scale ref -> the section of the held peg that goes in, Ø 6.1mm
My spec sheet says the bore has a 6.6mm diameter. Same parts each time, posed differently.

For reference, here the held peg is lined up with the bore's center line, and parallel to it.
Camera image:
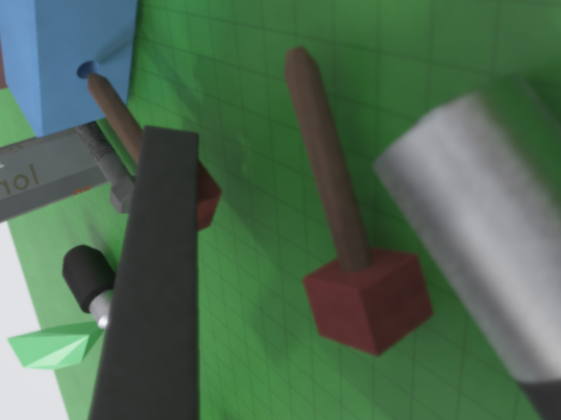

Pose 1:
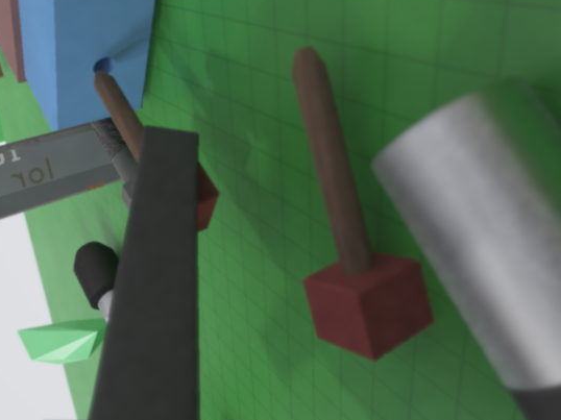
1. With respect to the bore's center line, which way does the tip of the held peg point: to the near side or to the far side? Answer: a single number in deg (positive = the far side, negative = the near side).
0.0
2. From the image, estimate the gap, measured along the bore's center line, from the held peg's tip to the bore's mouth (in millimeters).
2.6

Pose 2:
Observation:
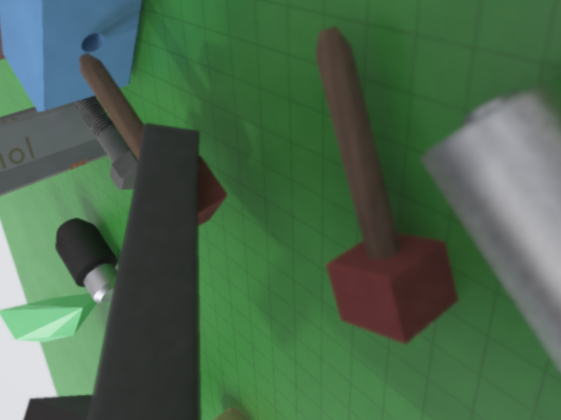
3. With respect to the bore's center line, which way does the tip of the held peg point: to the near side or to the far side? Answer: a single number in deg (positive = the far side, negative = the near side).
-7.9
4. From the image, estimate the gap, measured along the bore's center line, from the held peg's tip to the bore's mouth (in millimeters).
3.8

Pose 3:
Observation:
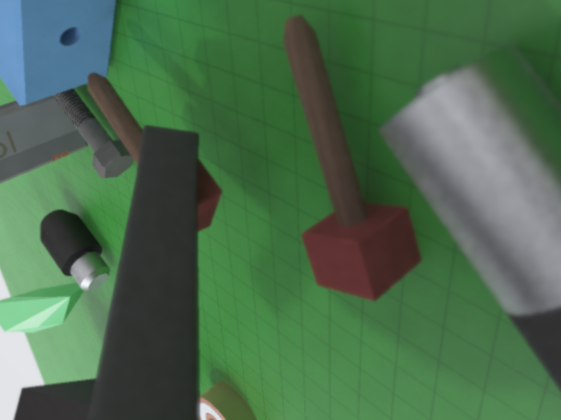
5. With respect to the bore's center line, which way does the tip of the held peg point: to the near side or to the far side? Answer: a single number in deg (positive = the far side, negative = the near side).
6.0
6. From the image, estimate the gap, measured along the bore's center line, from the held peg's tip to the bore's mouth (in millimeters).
11.9

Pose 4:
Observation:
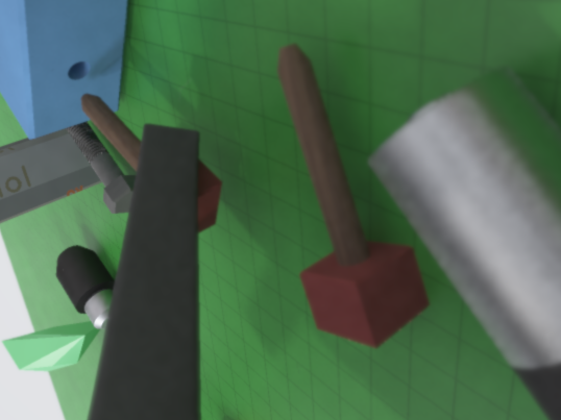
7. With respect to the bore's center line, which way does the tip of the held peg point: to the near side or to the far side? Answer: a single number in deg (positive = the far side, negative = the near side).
7.3
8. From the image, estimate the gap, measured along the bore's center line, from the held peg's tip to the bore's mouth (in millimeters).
4.5

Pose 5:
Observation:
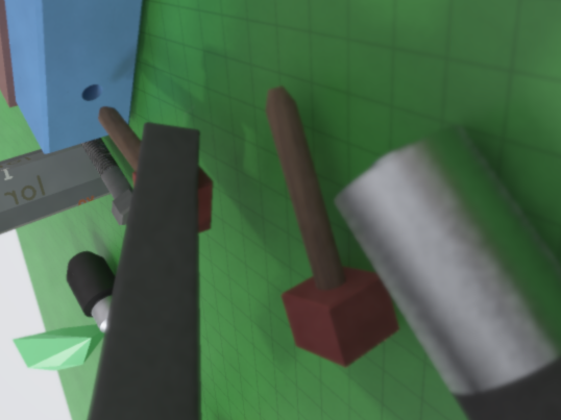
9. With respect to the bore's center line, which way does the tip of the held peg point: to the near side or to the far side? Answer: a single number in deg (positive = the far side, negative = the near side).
17.3
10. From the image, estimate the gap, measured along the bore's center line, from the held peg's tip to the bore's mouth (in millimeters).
6.6
